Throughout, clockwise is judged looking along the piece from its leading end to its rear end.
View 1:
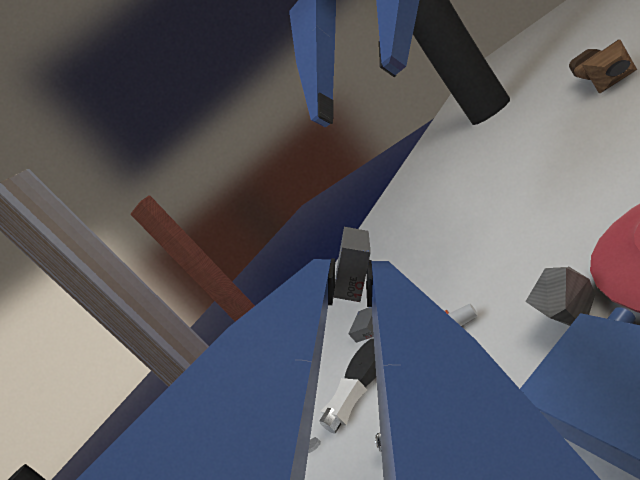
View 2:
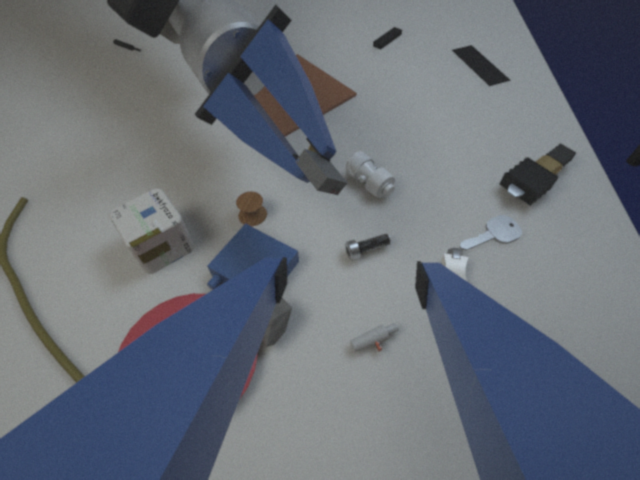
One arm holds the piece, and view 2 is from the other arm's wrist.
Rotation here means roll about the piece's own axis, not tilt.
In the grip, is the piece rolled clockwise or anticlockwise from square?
anticlockwise
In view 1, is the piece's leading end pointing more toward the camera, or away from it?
away
